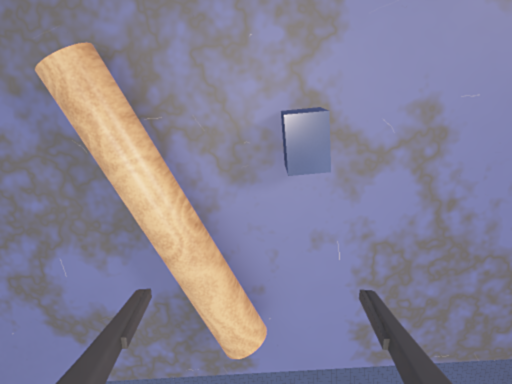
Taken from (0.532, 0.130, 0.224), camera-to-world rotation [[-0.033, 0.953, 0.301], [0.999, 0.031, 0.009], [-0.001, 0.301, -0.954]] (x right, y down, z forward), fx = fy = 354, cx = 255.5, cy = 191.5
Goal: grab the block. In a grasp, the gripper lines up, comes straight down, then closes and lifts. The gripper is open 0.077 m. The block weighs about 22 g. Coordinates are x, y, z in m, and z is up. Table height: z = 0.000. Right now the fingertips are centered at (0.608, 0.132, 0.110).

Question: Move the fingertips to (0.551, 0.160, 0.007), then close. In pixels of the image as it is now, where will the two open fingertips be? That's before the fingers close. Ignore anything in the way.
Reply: (241, 113) and (369, 114)

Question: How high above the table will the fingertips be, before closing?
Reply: 0.007 m

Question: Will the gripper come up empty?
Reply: No

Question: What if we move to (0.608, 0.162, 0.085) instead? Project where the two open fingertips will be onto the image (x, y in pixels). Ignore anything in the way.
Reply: (235, 262) and (410, 262)

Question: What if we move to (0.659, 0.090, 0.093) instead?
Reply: (77, 365) and (244, 366)

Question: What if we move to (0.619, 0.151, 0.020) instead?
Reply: (224, 226) and (347, 227)

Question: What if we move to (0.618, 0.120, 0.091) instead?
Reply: (136, 286) and (315, 287)

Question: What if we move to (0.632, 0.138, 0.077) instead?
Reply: (187, 296) and (347, 297)

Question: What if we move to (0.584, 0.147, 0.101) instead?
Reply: (194, 223) and (398, 224)
